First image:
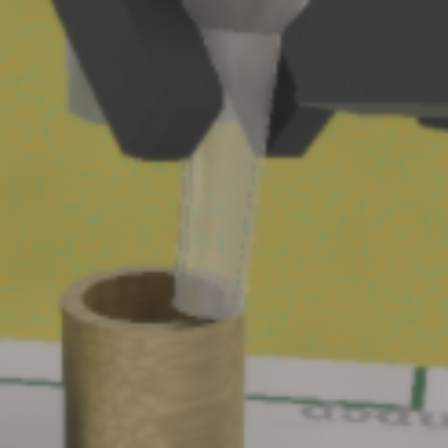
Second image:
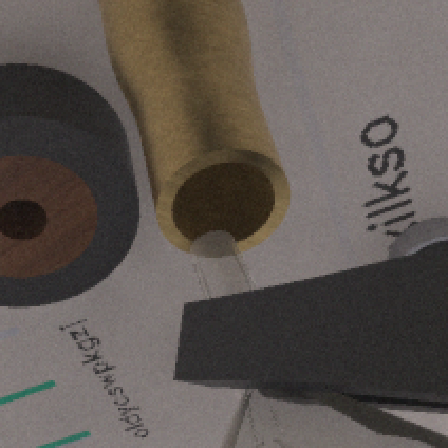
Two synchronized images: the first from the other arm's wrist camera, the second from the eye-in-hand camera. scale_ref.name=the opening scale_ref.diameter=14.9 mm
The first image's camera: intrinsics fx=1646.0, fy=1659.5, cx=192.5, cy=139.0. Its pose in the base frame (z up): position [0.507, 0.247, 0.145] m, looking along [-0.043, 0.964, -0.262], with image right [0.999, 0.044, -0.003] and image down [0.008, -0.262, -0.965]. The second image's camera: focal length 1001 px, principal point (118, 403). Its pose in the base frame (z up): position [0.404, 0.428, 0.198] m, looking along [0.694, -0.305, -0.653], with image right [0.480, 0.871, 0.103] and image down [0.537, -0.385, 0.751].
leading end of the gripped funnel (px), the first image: (207, 307)
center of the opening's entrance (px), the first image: (153, 296)
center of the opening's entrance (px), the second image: (223, 205)
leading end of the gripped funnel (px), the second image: (212, 248)
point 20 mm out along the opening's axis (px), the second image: (249, 301)
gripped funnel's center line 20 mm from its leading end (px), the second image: (252, 348)
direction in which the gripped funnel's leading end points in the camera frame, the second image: [-0.22, -0.77, 0.60]
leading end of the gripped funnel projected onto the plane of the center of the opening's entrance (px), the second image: (211, 246)
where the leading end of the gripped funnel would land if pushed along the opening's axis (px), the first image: (207, 313)
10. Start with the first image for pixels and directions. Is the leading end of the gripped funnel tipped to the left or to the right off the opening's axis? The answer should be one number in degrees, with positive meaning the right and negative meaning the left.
-5.9
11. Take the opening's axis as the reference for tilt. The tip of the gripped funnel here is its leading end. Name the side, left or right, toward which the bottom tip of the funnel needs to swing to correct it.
right
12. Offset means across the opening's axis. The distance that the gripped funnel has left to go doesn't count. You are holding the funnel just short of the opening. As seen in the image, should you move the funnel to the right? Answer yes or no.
No
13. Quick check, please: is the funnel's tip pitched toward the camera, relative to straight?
Yes
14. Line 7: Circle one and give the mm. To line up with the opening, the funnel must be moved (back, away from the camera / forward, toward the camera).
Back, away from the camera, 4.9 mm
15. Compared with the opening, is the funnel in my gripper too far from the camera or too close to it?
It's too close to the camera.
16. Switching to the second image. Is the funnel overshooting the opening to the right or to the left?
left
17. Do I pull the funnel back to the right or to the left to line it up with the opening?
right
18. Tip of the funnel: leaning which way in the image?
Left
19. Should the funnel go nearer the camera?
Yes
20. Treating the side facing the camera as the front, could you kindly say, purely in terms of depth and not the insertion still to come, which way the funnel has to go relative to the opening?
Toward the front
